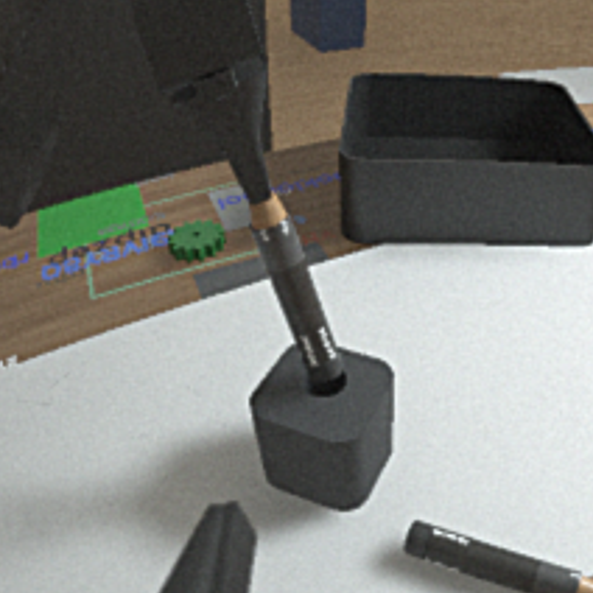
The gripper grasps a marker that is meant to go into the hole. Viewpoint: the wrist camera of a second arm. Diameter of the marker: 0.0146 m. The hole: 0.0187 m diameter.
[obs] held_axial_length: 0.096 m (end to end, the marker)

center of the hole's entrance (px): (324, 380)
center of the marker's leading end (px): (326, 371)
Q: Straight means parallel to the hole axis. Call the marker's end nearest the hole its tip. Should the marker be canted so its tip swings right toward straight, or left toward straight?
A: Left
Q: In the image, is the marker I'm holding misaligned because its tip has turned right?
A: Yes
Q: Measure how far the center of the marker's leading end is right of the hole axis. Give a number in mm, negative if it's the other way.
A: 1.3
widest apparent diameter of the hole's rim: 46 px
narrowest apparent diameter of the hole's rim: 32 px
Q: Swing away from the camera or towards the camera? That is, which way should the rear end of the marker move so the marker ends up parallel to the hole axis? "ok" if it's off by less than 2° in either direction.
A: towards
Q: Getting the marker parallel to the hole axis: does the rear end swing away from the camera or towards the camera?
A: towards
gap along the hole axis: 5.1 mm
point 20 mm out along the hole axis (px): (321, 343)
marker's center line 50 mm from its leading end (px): (286, 266)
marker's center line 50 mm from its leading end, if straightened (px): (319, 267)
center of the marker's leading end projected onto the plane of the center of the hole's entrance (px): (327, 380)
